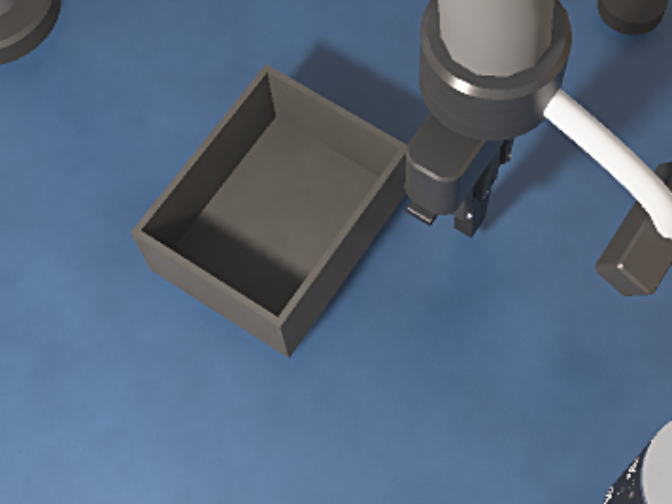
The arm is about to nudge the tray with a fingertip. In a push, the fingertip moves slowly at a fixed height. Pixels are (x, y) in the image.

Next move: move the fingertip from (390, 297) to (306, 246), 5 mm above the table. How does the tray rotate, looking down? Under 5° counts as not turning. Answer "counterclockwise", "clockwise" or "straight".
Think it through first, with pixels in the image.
In the image, it goes mostly left.
The center of mass is at (278, 214). Projected to the push's height, it's at (281, 225).
The push's line passes through the center of mass.
Pushing left, through the center of mass, slides it with almost no turn.
Answer: straight
